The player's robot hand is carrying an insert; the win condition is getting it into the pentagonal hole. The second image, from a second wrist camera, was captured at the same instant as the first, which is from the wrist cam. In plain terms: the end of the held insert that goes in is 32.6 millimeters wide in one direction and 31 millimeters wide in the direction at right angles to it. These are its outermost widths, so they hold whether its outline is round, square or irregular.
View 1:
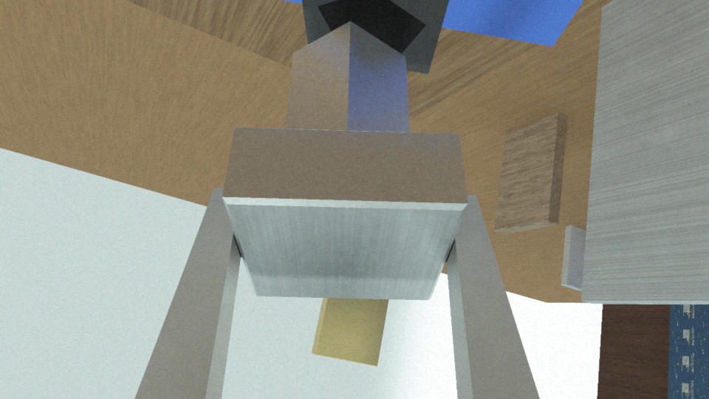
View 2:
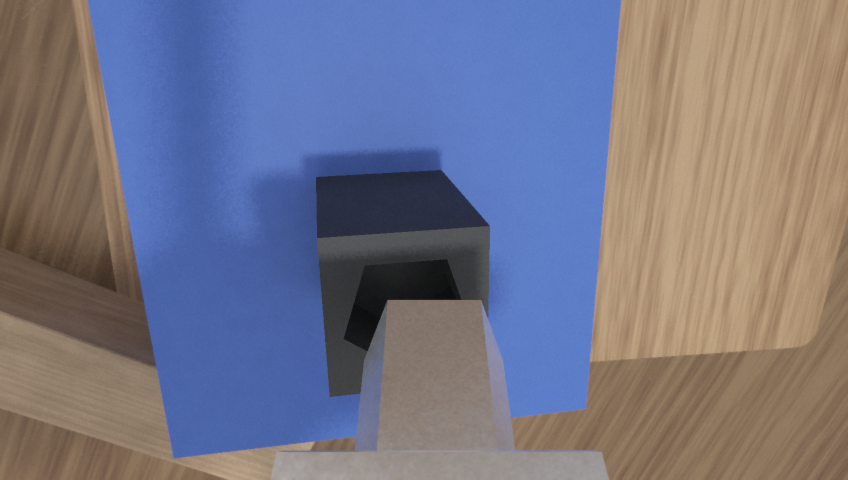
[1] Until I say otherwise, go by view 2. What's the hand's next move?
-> Swing the insert's back end 14° right and 14° to the near side, pivoting on its tip. Move the insert 3.4 mm left and 1.5 mm to the near side. Then guide it straight in.
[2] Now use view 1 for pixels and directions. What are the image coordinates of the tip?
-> (349, 68)
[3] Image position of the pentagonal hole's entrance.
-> (370, 26)
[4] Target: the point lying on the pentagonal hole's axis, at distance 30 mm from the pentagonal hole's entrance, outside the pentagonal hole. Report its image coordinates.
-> (352, 114)
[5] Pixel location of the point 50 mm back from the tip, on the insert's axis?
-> (345, 211)
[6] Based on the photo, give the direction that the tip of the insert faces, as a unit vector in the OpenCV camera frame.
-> [0.01, -0.84, 0.54]
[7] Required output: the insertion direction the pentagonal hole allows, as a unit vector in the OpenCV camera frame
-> [0.19, -0.94, 0.27]
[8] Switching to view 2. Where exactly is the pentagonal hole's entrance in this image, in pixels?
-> (407, 313)
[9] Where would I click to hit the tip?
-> (433, 344)
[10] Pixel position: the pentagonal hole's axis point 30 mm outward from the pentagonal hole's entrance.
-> (428, 378)
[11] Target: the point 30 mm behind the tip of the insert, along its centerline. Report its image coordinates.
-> (435, 460)
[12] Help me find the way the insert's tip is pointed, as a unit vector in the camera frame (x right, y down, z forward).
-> [0.00, -0.60, 0.80]
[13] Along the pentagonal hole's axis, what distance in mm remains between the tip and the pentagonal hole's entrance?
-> 15.8 mm
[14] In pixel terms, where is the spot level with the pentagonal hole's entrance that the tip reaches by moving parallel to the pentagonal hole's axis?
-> (422, 314)
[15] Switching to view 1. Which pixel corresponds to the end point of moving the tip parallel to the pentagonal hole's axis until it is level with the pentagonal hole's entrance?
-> (359, 23)
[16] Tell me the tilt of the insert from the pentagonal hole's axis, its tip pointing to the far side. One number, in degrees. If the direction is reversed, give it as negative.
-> 18
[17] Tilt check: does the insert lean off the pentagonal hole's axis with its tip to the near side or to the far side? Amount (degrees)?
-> far side, 18°
